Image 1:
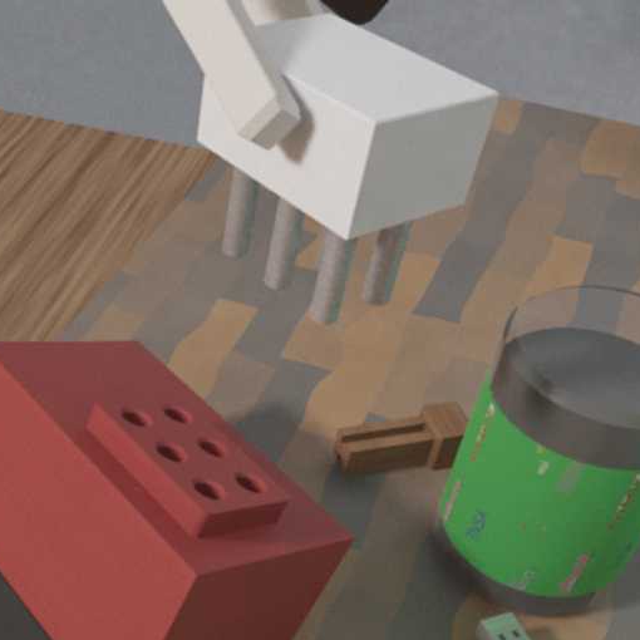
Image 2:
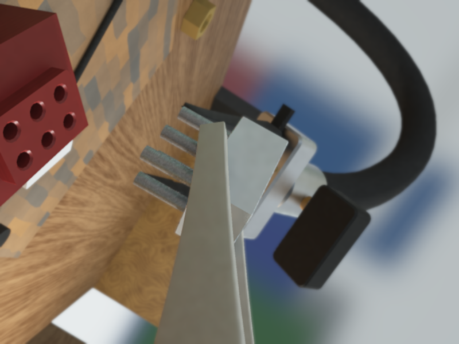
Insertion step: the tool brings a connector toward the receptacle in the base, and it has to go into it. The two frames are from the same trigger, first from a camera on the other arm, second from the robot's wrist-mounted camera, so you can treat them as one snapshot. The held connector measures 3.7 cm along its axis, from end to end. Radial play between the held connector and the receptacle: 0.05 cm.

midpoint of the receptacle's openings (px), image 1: [192, 449]
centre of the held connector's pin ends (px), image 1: [303, 273]
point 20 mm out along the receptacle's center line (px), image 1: [232, 364]
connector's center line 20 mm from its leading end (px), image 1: [327, 166]
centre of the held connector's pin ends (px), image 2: [159, 143]
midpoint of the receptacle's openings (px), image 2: [43, 126]
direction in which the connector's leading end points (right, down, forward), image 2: [-0.87, -0.49, 0.04]
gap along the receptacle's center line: 42.3 mm
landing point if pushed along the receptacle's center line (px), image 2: [53, 117]
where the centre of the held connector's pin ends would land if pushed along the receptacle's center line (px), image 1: [209, 465]
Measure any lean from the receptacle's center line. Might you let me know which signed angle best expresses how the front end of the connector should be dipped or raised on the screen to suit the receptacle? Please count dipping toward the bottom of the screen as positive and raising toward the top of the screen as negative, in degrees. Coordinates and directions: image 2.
+15°
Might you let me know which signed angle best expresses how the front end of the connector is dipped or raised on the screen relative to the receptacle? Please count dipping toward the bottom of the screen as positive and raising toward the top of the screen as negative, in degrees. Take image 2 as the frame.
-15°
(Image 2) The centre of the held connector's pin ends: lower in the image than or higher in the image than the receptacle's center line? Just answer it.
higher
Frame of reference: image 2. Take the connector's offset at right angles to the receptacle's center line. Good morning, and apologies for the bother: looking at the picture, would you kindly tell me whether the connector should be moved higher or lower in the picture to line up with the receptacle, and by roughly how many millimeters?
Lower, by 3.8 mm
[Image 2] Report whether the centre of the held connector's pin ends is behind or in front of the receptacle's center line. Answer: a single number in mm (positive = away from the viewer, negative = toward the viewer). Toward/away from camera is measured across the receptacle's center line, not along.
3.9
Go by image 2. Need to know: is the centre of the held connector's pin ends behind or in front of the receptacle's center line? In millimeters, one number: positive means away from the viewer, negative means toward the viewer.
3.9
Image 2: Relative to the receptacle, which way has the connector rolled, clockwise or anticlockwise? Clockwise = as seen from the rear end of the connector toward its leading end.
clockwise
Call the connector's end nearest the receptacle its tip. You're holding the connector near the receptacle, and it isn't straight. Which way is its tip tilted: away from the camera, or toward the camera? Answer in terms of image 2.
toward
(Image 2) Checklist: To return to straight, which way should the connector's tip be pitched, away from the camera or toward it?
The tip should be pitched 13° away from the camera.
